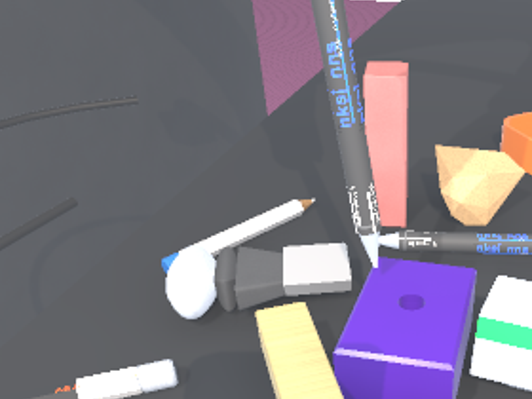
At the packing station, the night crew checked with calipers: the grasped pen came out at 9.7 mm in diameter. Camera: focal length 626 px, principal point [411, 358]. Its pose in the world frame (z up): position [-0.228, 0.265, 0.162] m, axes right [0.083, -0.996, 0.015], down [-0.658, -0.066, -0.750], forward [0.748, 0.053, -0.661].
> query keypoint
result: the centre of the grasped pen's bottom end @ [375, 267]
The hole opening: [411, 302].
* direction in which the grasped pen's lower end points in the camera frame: [0.13, 0.80, 0.59]
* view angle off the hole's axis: 53.7 deg
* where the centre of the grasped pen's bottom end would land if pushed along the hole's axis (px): [375, 280]
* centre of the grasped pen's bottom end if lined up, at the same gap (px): [411, 289]
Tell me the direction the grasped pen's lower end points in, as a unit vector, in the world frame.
[-0.07, -0.15, -0.99]
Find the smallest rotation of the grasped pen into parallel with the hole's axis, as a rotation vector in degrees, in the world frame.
[8, -4, 0]
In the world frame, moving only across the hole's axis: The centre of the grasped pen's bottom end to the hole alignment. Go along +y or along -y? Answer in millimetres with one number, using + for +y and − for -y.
-15
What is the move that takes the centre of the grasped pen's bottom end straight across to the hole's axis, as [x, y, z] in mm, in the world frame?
[-13.0, -15.0, 0.0]
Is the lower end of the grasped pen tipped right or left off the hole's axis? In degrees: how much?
right, 7.9 deg
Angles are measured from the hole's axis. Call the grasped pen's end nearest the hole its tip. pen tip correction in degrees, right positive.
-7.9
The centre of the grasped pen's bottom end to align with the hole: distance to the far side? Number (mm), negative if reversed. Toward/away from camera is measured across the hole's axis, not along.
-15
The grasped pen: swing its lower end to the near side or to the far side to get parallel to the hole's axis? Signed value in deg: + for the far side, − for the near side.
5.0
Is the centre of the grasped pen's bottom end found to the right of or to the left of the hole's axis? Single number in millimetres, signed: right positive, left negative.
-14
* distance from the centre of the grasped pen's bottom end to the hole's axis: 20 mm
